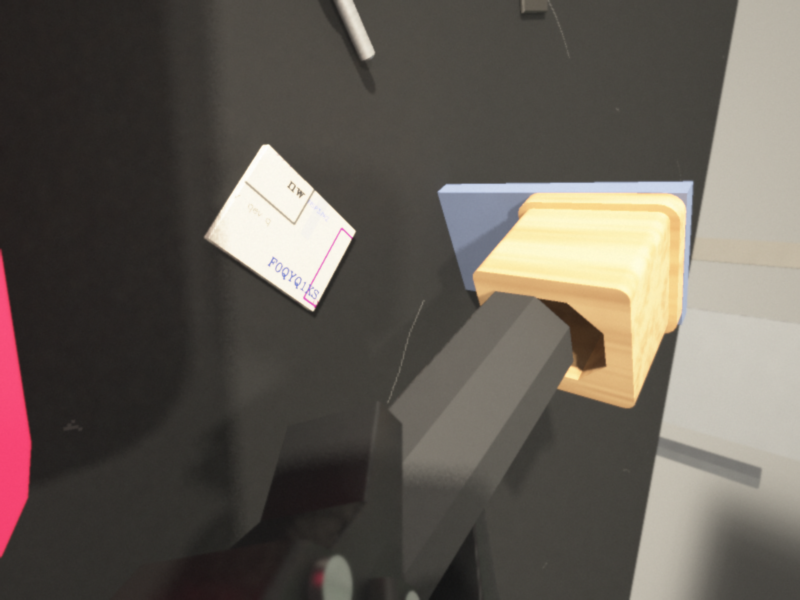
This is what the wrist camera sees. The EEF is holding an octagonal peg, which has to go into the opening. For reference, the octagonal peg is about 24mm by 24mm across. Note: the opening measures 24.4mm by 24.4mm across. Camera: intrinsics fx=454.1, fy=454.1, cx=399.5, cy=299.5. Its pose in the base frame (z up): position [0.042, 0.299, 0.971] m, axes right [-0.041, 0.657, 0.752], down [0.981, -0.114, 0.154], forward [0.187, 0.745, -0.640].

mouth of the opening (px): [551, 339]
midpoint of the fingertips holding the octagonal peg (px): [400, 472]
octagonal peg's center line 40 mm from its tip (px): [430, 456]
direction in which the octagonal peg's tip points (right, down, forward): [0.60, -0.55, 0.58]
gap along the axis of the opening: 1.0 mm
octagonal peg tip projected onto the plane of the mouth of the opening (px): [525, 330]
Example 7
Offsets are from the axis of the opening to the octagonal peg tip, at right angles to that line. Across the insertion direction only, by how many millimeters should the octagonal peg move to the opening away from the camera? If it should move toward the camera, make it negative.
-2.1 mm
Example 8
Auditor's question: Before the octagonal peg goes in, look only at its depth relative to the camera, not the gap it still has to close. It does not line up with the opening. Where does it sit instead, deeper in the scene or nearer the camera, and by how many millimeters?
Deeper in the scene, 2.1 mm
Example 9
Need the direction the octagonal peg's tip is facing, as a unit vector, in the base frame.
[-0.45, 0.89, 0.00]
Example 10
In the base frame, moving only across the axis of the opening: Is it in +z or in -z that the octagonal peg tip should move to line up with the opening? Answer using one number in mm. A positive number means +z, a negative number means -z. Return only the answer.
+6.3
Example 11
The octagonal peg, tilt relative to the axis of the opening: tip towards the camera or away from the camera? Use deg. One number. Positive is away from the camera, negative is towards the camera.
+4
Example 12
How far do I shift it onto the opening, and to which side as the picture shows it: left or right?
6.1 mm to the right
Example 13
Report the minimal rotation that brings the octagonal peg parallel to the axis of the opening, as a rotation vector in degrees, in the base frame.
[0, 0, 5]
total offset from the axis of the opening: 6.5 mm
